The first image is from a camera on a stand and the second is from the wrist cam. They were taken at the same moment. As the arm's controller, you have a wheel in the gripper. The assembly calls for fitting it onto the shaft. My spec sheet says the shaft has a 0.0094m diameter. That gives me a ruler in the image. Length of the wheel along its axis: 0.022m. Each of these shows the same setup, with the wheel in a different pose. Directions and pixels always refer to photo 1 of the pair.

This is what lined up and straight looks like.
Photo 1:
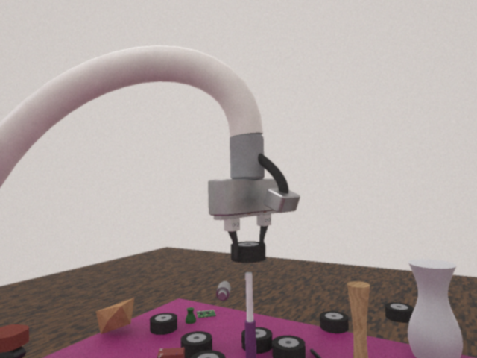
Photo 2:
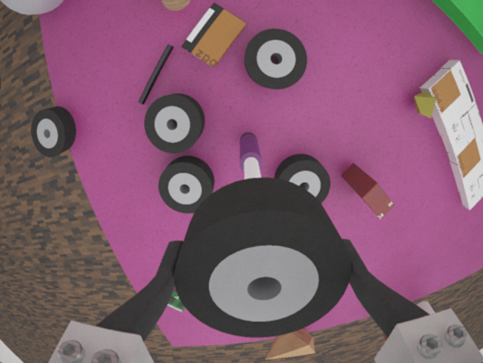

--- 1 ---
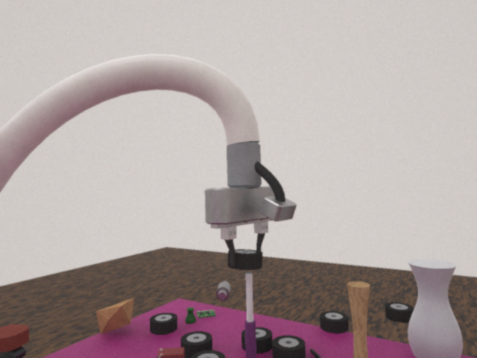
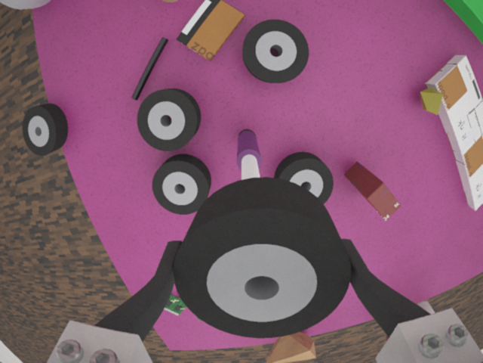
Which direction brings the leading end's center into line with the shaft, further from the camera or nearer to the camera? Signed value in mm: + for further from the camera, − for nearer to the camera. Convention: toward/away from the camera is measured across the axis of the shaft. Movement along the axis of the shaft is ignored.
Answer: -1.6

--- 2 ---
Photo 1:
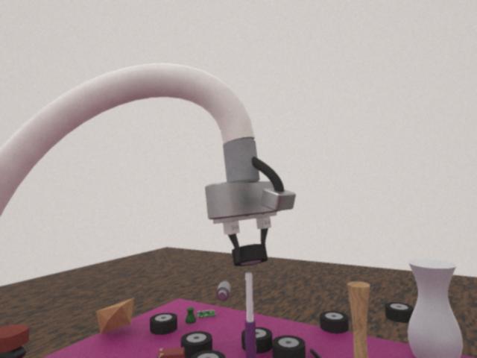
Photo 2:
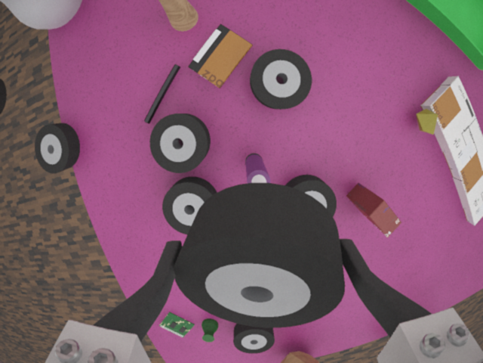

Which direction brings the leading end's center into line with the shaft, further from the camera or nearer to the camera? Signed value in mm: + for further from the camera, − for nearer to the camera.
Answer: -1.1
